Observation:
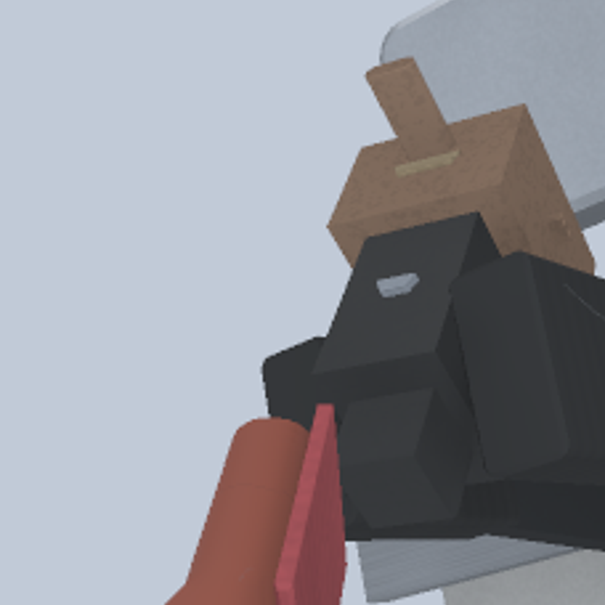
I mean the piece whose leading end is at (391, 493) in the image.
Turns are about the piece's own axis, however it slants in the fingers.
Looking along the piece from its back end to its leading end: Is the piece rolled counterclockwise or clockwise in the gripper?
counterclockwise

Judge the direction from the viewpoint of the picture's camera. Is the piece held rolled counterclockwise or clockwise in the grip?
clockwise

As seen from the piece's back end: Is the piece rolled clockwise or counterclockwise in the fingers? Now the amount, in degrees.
12° counterclockwise

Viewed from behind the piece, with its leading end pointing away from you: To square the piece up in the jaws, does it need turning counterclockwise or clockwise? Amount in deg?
12° clockwise
